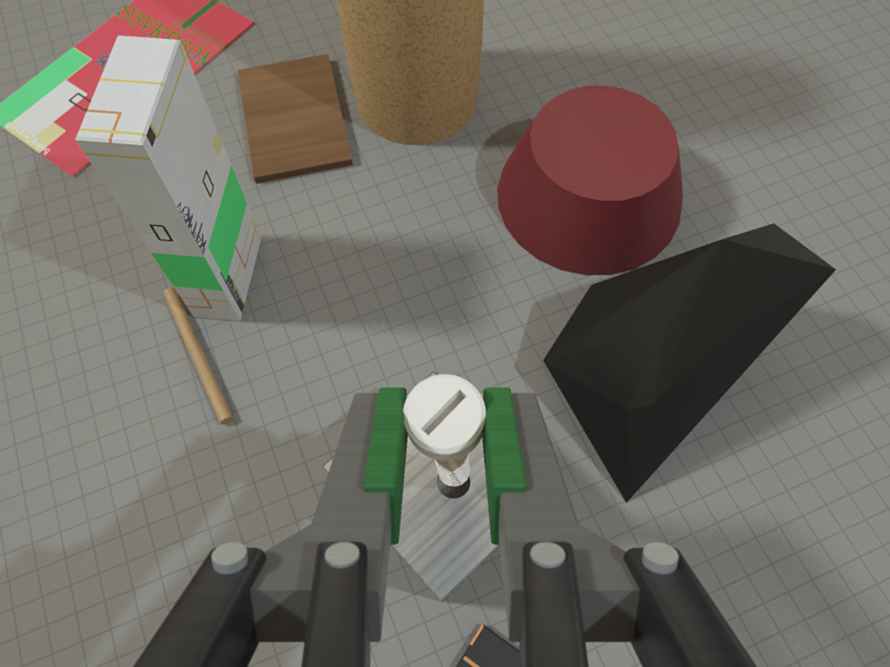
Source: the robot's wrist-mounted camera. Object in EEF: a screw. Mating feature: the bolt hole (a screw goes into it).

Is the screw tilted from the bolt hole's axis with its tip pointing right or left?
right
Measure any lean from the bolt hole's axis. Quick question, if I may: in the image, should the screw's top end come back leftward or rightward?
It should come back 2° rightward.
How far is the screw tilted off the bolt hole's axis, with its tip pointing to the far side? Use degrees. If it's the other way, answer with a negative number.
4
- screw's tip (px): (453, 471)
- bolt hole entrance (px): (453, 481)
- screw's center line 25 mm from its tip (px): (449, 447)
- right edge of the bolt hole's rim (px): (470, 481)
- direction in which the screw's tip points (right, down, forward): [0.04, 0.38, 0.93]
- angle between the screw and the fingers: 46 degrees
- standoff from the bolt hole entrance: 9.9 mm
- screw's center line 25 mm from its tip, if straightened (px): (453, 439)
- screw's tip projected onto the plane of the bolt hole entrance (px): (453, 481)
